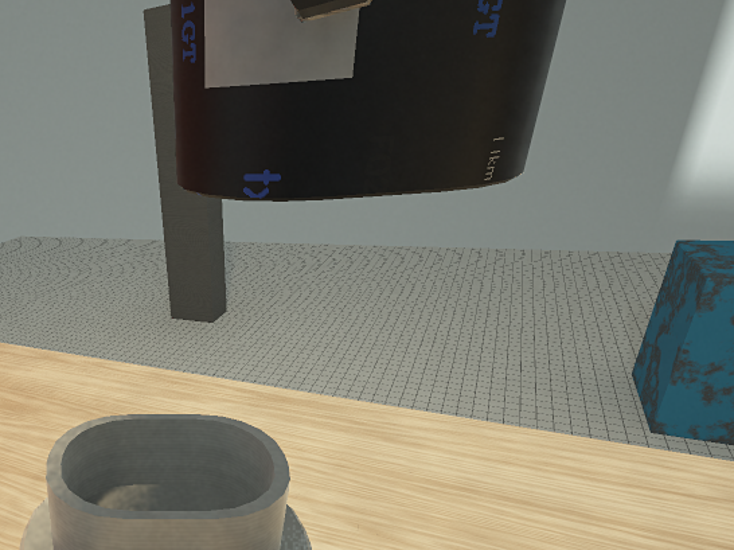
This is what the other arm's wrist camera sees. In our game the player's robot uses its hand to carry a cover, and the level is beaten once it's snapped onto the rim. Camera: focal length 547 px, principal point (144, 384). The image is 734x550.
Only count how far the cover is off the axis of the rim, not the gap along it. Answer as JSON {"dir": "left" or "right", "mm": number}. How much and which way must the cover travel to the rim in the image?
{"dir": "left", "mm": 14.6}
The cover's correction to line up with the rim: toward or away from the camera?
Toward
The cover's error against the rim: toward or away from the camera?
Away
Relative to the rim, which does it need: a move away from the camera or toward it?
toward
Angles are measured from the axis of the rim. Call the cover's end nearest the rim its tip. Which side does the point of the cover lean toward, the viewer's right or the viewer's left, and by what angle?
The viewer's right, 3°
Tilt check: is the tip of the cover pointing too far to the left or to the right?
right
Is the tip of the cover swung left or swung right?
It's swung right.
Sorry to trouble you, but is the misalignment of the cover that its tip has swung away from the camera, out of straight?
Yes
